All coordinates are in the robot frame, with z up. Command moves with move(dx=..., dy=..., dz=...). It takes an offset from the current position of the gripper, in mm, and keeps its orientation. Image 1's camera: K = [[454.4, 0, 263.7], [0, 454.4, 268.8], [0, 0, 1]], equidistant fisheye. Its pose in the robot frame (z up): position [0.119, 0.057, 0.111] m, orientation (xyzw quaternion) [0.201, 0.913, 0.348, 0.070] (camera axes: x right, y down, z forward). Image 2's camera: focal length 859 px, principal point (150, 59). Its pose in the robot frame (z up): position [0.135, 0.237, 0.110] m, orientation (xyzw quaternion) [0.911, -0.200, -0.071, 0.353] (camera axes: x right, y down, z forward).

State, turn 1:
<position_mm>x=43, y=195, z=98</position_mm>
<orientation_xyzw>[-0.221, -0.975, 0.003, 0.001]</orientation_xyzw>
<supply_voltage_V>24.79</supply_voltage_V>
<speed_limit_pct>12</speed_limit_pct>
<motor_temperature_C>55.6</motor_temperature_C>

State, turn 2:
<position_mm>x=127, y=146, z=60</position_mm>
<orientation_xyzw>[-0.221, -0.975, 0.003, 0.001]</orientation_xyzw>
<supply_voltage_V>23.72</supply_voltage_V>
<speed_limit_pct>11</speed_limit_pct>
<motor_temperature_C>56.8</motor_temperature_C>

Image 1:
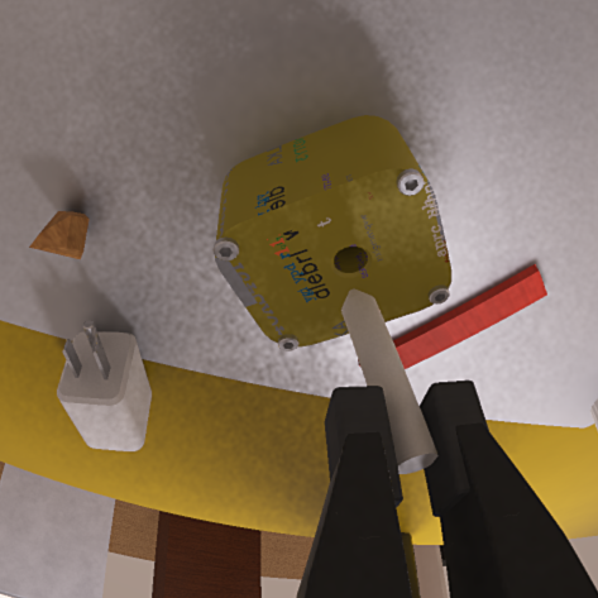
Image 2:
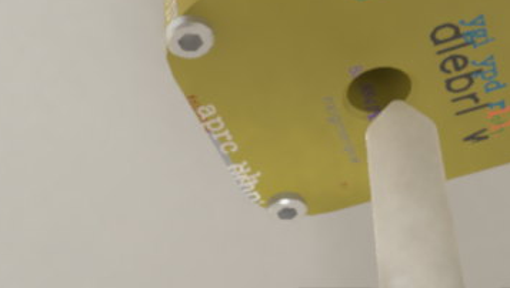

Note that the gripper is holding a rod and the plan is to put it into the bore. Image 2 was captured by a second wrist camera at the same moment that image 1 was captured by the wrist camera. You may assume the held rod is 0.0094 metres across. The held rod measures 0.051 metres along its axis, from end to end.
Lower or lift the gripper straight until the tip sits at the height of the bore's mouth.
move(dx=0, dy=0, dz=-7)
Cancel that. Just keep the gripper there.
move(dx=0, dy=0, dz=0)
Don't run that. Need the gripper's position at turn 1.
x=43, y=195, z=98
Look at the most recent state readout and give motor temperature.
56.8 C
